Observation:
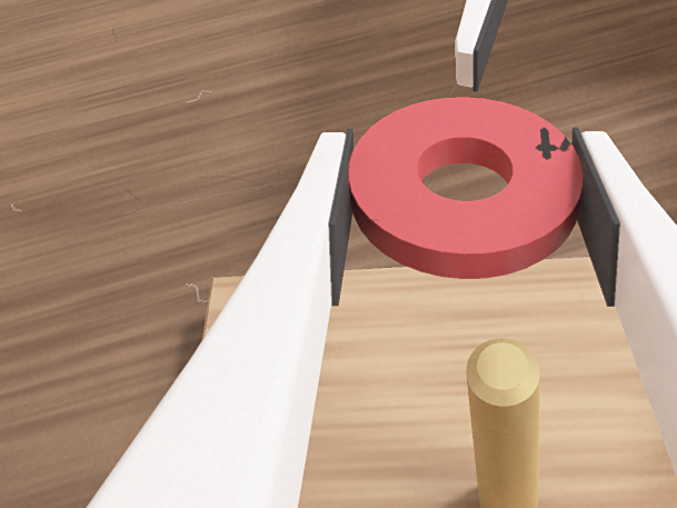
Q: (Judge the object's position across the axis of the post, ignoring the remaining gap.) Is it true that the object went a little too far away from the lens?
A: Yes

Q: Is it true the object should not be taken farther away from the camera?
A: Yes

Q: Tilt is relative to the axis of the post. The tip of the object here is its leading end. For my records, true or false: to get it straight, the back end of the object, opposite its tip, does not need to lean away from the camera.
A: True

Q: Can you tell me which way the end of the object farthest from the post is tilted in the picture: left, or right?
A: Right

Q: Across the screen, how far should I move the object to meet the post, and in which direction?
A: 3.8 mm to the right
